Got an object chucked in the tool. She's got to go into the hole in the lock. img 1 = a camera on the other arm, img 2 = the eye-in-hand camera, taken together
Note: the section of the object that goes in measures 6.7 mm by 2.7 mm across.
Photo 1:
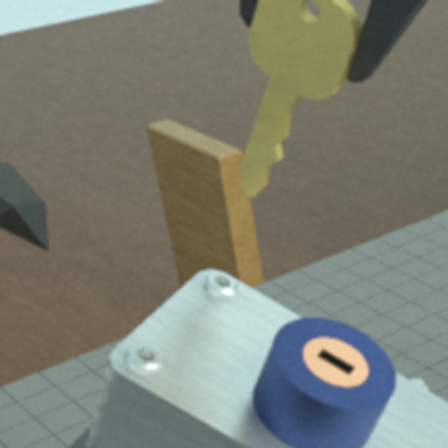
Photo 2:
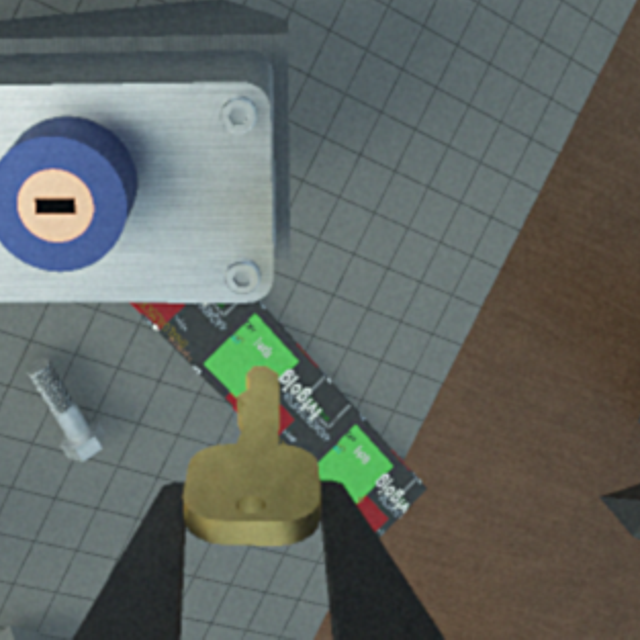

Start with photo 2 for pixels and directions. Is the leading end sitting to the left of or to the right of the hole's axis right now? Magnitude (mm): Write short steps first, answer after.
Leading end at x=259, y=372, hole at x=55, y=205
Gap along the axis ≈ 3.9 mm
Pushed straight in, it lands at x=260, y=361
Its miss has a component of 240.1 px to the right
Scale that way ≈ 5.86 px/mm
Offset = 240.1 / 5.86 = 41.0 mm
Final answer: Right, 41.0 mm
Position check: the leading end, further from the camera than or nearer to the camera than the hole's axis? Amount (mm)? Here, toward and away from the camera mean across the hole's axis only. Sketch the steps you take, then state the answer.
Photo 2: leading end at x=259, y=372, hole at x=55, y=205
Photo 1: leading end at x=251, y=192, hole at x=336, y=362
Let g be the gap along the axis, d the offset away from photo 2's camera, and s the offset to the right in photo 2
s ≈ 40.9 mm
In photo 2 it looks 6.5 mm out along the axis: 0.39 g + 0.88 d - 0.26 s = 6.5
In photo 1 it looks 23.7 mm out along the axis: 0.78 g + 0.56 d + 0.26 s = 23.7
Solving: g = 4.1 mm, d = 17.7 mm
Final answer: Further, 17.7 mm
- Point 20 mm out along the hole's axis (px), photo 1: x=374, y=280
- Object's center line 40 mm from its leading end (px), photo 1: x=313, y=10
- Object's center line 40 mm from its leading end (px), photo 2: x=251, y=515
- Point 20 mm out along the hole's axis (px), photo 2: x=28, y=250
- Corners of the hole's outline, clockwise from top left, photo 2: x=33, y=197, x=75, y=197, x=76, y=214, x=35, y=214
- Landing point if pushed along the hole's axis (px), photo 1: x=246, y=208
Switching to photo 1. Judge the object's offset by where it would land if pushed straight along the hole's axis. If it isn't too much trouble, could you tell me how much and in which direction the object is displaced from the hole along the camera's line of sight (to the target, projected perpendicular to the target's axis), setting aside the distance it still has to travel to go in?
35.6 mm away from the camera
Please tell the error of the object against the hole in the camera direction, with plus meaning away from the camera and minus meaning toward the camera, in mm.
+35.6 mm
